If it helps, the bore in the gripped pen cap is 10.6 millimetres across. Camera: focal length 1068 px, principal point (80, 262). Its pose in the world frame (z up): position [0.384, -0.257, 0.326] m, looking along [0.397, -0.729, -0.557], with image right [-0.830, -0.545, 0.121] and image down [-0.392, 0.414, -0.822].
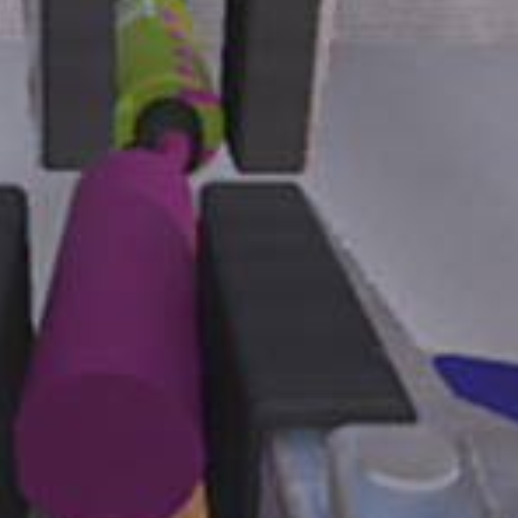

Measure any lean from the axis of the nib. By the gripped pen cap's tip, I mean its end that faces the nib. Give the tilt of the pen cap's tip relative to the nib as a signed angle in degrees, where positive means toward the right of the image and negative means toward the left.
+3°
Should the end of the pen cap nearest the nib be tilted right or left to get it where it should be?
left
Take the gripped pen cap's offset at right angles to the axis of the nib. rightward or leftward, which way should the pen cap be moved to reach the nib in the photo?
rightward
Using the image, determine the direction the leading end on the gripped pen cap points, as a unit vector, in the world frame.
[0.45, -0.88, -0.16]
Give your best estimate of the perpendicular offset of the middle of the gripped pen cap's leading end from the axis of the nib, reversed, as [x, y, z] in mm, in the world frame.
[-4.4, -2.8, 0.8]
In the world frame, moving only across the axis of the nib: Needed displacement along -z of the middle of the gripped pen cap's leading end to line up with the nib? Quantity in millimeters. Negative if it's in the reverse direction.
-1
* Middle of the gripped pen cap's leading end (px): (132, 206)
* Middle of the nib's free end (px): (173, 161)
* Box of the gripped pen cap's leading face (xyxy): [70, 147, 194, 263]
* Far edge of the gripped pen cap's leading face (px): (139, 263)
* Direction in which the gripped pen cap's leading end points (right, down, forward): [0.08, -0.41, 0.91]
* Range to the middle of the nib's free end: 13.2 cm
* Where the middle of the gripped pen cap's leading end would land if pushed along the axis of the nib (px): (129, 162)
